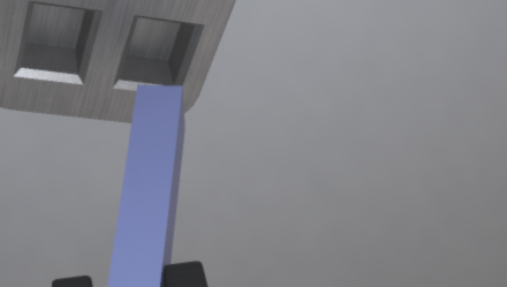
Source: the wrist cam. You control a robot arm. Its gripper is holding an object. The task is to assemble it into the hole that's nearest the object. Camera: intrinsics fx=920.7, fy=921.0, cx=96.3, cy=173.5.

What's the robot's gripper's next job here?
Tilt the object's tail end 14 deg right and 7 deg toward the camera, pivoting on its leading end. Turn it 19 deg clockwise, as seen from its tail end. Then push it straight in.

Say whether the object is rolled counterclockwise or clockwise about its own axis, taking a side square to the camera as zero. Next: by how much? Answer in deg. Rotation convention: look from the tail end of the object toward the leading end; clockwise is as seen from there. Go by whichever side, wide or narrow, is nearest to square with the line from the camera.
counterclockwise, 8 deg

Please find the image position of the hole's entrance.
(157, 57)

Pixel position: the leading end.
(161, 106)

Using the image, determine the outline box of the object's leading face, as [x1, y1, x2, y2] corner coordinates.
[137, 84, 185, 127]

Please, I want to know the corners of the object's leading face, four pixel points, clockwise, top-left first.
(137, 84), (182, 85), (185, 127), (142, 125)

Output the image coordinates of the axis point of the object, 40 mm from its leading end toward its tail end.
(143, 249)

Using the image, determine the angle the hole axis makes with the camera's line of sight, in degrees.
39 deg

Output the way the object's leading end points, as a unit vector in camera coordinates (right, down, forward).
[0.14, -0.81, 0.56]

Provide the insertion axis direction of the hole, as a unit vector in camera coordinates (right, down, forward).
[-0.08, -0.71, 0.70]

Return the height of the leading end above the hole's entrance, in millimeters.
17.8 mm

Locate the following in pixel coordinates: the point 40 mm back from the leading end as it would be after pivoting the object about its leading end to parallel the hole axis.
(186, 232)

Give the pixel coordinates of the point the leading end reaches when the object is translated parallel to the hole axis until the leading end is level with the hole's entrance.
(152, 60)

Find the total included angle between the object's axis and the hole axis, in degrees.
16 deg
